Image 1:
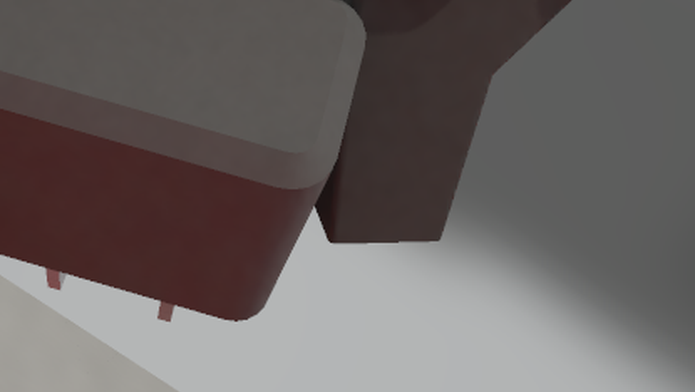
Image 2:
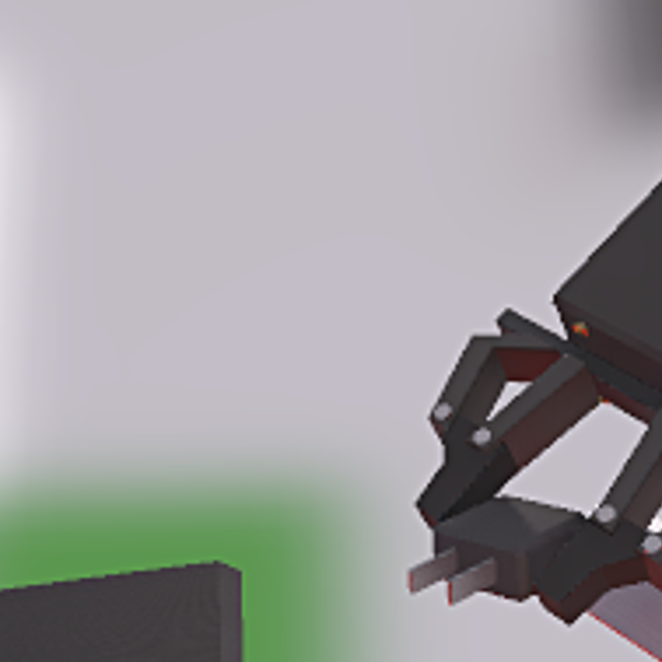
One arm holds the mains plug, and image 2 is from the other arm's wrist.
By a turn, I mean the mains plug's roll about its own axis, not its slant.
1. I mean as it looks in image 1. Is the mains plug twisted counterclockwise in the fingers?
no
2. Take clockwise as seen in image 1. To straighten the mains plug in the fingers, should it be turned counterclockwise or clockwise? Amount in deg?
18 degrees counterclockwise
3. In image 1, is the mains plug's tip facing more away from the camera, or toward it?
away
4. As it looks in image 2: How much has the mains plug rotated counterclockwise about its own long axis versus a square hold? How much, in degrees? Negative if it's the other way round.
18
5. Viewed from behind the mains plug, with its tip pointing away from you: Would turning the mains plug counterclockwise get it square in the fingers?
yes
